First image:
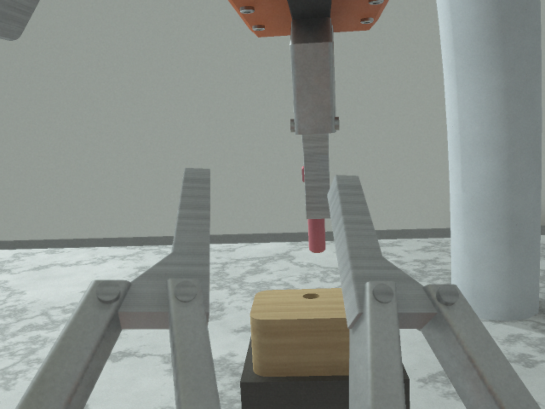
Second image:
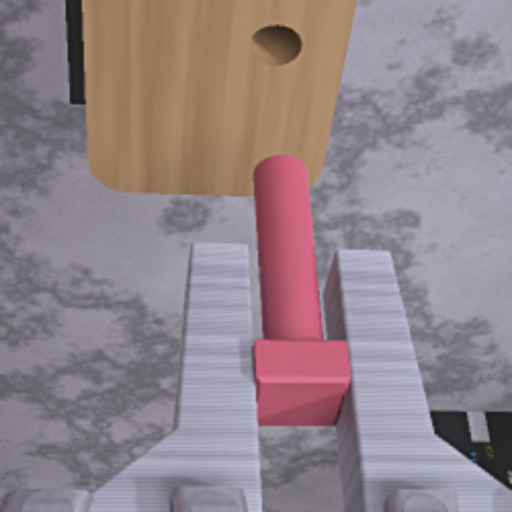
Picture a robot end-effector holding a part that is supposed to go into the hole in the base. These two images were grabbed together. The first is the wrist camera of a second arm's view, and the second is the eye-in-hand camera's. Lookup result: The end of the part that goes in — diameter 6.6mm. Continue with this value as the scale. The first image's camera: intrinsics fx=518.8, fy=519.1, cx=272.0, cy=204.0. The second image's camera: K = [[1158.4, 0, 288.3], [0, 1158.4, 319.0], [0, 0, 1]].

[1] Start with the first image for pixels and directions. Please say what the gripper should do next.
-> Shift the part 3 mm left. Then push it straight in.
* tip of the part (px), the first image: (317, 251)
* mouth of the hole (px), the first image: (311, 296)
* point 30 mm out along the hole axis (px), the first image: (308, 222)
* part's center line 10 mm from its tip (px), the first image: (316, 226)
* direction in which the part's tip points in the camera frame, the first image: [0.05, 0.99, 0.15]
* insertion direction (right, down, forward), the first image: [0.05, 0.99, 0.15]
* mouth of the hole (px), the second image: (275, 45)
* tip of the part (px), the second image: (279, 167)
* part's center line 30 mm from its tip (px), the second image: (296, 375)
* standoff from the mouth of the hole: 18 mm
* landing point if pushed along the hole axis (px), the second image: (271, 64)
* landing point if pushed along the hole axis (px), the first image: (319, 296)
